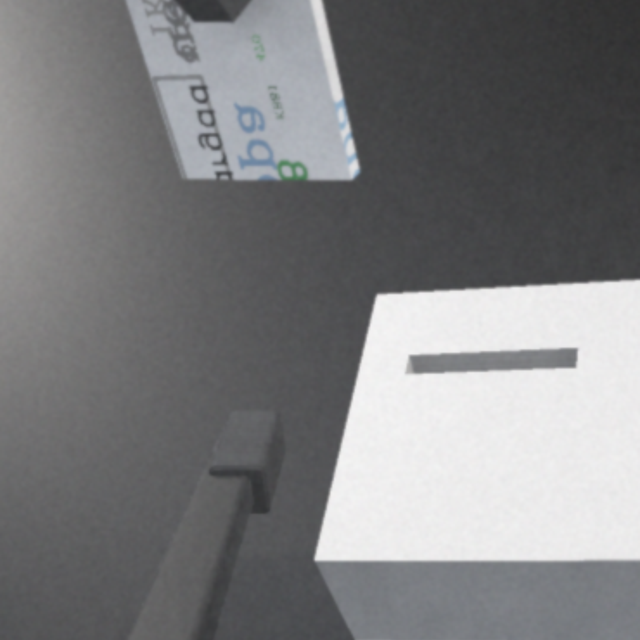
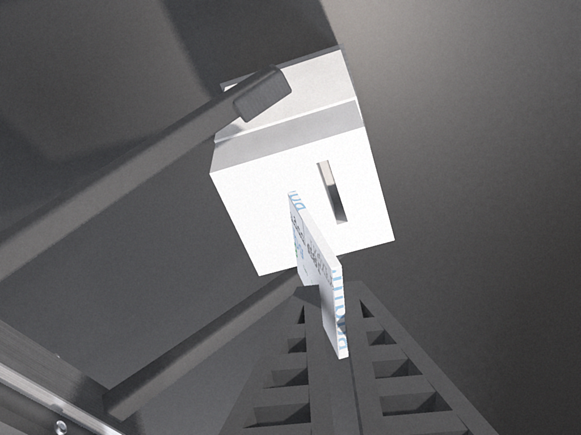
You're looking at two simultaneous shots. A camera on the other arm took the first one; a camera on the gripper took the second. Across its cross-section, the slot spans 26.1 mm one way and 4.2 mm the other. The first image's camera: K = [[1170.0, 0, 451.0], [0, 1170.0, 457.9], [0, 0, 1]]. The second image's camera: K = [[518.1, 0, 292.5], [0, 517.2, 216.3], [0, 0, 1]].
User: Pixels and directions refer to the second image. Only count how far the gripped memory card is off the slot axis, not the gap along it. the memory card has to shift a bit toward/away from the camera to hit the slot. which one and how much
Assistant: away, 17.5 mm
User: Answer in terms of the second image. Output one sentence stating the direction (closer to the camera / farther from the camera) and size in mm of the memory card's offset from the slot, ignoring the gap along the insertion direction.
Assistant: The memory card is 17.5 mm closer to the camera.
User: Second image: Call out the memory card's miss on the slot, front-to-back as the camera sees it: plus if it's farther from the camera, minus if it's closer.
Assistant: -17.5 mm
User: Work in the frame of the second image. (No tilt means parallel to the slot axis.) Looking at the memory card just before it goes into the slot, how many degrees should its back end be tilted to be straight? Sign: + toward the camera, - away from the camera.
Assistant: -3°
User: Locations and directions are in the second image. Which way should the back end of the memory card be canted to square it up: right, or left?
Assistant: It should be canted left.
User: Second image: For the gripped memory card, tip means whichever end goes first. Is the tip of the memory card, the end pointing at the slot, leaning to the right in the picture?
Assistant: No
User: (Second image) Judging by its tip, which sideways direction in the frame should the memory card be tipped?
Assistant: Right
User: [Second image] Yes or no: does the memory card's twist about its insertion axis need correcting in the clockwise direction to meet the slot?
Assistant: No
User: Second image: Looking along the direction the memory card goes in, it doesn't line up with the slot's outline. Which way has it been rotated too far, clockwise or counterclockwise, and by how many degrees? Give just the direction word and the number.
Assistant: clockwise 12
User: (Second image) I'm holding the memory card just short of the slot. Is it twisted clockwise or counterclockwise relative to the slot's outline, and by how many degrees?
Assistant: Clockwise, 12 degrees.
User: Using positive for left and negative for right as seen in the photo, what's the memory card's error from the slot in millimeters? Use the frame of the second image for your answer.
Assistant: +11.5 mm
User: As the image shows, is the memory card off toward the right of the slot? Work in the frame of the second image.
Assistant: No
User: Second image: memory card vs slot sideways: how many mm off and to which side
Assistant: 11.5 mm, left
